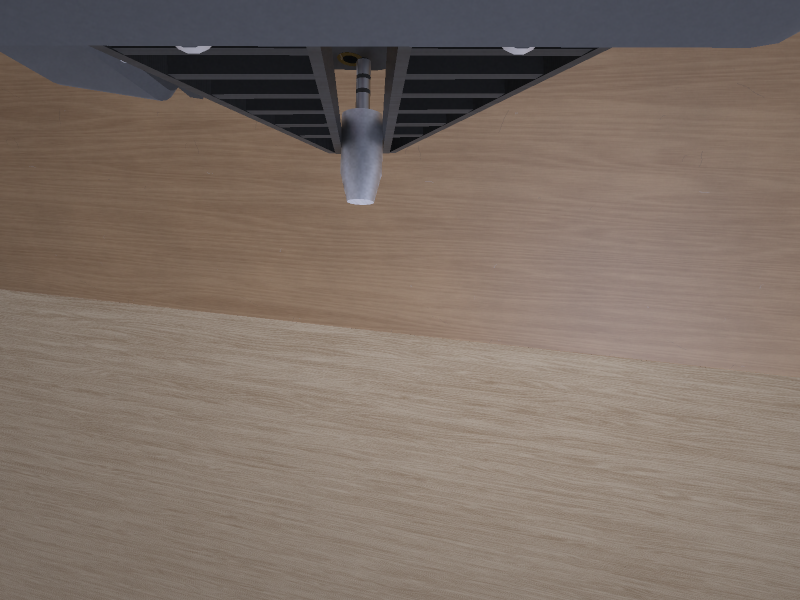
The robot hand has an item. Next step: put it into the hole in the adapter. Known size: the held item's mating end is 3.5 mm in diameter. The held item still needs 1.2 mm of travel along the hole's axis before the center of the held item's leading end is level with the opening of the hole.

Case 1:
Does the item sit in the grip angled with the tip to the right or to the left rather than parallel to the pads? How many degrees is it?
Right, 3 degrees

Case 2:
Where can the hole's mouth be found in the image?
(350, 59)

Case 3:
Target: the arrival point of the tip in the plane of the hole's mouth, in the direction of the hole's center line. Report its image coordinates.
(364, 54)

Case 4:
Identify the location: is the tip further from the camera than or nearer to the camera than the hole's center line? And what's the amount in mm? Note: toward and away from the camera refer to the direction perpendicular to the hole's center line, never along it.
Nearer, 3.2 mm

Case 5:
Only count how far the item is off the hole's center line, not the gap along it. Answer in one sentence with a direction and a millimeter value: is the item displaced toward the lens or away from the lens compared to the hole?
It is displaced 3.2 mm toward the lens.

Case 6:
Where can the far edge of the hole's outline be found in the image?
(350, 63)

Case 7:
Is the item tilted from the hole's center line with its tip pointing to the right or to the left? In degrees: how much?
Left, 4 degrees

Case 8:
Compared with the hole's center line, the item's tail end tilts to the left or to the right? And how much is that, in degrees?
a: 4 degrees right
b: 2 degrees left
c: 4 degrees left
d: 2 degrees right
a

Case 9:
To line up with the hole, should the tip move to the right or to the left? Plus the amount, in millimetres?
Left, 3.3 mm

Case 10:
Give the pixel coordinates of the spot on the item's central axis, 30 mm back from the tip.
(361, 181)

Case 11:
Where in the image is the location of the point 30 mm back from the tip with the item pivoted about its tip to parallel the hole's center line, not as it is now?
(352, 180)

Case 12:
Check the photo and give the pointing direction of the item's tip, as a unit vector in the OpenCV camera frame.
[0.02, -1.00, 0.02]

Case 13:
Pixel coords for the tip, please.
(363, 59)
